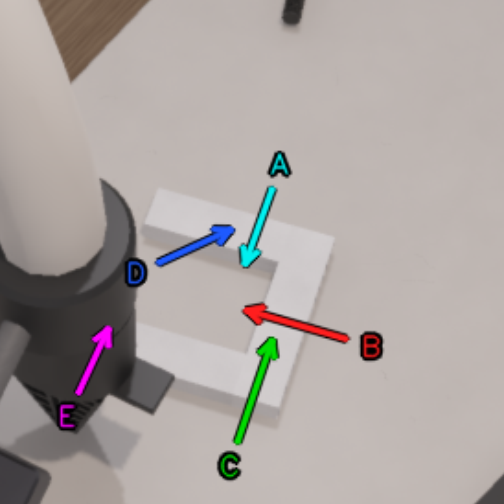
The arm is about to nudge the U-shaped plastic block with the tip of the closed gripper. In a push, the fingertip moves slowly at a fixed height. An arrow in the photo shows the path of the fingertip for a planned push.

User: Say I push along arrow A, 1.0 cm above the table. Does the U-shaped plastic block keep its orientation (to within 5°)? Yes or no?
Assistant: Yes
